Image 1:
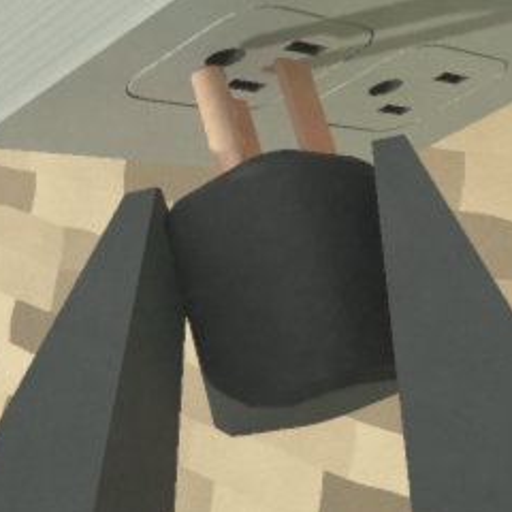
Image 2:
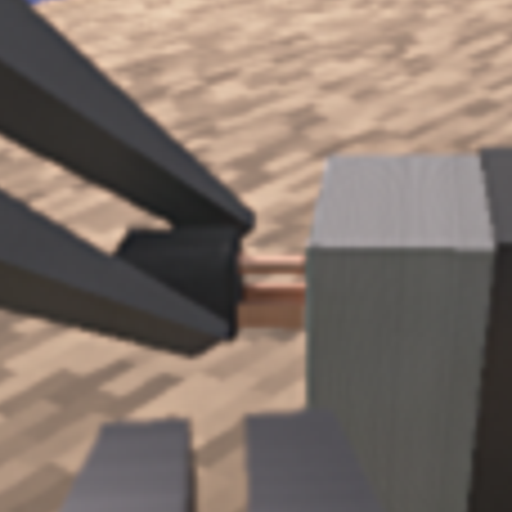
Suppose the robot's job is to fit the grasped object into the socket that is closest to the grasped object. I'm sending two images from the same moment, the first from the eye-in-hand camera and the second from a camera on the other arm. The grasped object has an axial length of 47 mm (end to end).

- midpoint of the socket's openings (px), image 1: (252, 63)
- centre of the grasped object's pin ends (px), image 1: (235, 75)
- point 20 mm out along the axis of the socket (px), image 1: (289, 190)
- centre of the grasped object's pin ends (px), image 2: (305, 287)
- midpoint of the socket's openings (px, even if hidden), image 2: (315, 304)
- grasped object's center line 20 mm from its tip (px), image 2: (227, 285)
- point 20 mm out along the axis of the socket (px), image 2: (237, 302)
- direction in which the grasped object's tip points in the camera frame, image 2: [0.99, 0.04, -0.15]
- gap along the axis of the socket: 2.5 mm
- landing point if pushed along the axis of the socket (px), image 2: (315, 287)
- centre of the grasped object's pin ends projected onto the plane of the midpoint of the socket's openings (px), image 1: (230, 60)
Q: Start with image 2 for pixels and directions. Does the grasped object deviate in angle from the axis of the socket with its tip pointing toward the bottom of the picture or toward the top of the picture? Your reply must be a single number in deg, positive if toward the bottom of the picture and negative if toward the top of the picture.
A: 0
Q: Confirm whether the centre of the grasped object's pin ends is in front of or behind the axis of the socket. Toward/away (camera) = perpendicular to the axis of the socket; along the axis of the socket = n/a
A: in front
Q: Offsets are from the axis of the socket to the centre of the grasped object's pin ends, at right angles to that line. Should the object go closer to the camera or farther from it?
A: Farther
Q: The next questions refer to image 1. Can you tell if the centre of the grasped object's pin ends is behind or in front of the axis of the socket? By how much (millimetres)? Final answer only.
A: 3.4 mm in front
